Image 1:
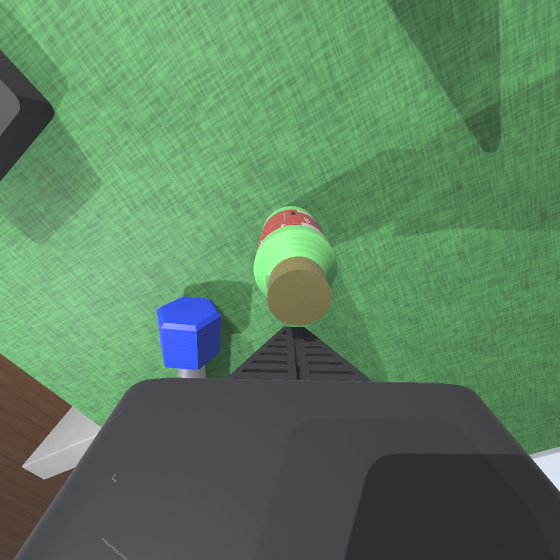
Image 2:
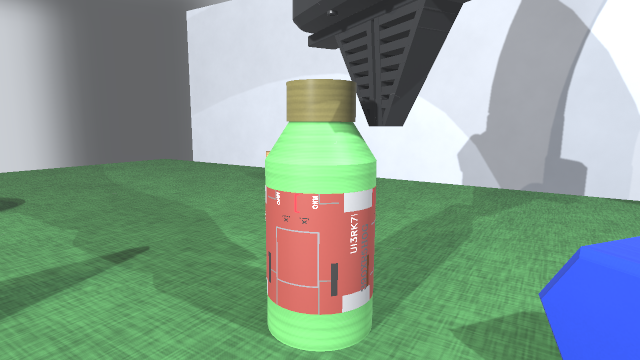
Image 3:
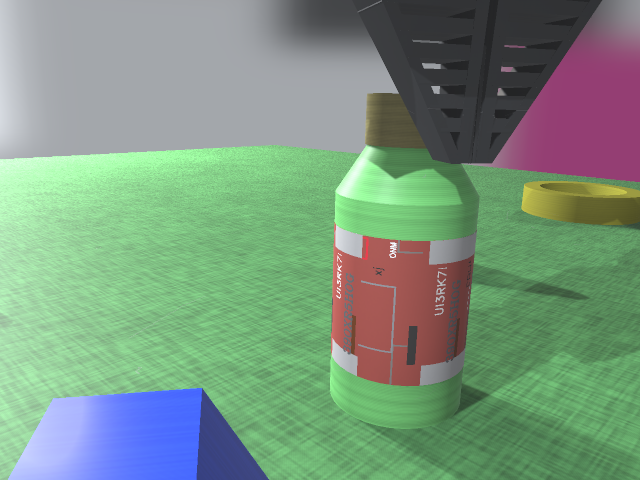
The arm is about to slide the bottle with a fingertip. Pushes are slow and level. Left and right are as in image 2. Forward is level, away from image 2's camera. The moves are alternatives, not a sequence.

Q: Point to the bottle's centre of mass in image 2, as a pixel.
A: (320, 222)

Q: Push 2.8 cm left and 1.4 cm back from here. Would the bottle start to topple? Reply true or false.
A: true

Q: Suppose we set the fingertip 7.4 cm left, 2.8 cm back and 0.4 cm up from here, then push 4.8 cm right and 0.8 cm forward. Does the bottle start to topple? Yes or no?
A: Yes

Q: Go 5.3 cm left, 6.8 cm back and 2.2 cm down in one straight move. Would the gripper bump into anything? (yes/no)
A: yes

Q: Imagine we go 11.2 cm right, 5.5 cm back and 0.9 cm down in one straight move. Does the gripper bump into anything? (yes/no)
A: no

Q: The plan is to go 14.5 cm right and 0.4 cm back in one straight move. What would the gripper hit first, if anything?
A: Nothing
